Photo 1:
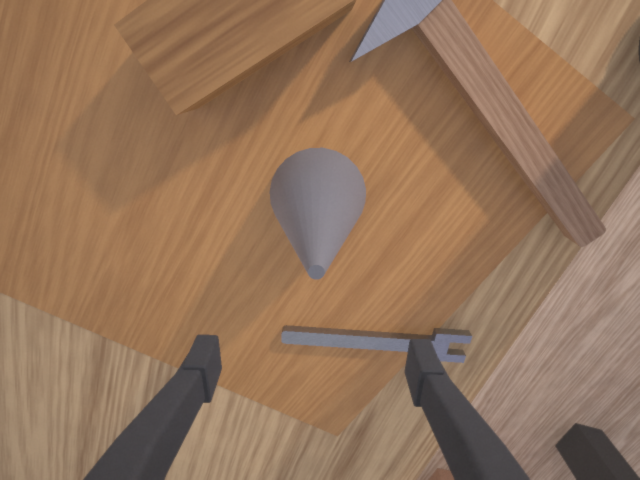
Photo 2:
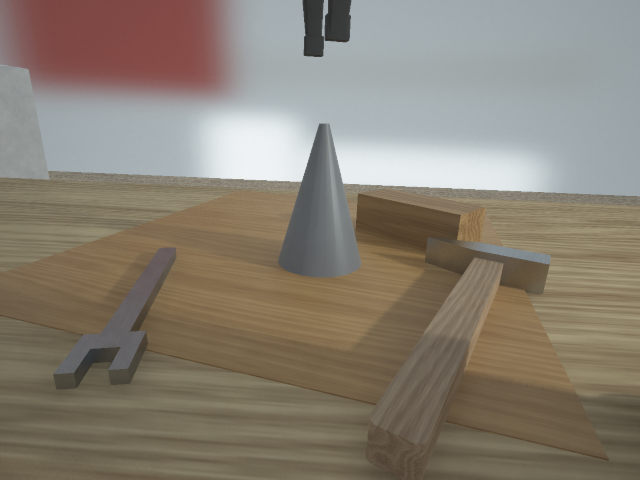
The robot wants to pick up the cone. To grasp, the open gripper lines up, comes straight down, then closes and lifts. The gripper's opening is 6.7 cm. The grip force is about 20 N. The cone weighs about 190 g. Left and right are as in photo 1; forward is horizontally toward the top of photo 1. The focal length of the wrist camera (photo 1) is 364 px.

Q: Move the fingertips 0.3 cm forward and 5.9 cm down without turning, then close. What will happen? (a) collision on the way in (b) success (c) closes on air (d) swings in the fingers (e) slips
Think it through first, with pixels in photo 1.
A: Open fingertips: (248, 265) and (381, 268)
Their height above the table: 11.7 cm
Way in: clear.
The fingers overlap it by 0.4 cm from their tips.
Width at the pads: 0.9 cm
Once gripped, the pads press on it about 15° from head-on.
Weight: about 190 g
Center of mass: (317, 211), 0.0 cm horizontally from the middle of where it's gripped
The pads can hold that.
Answer: b
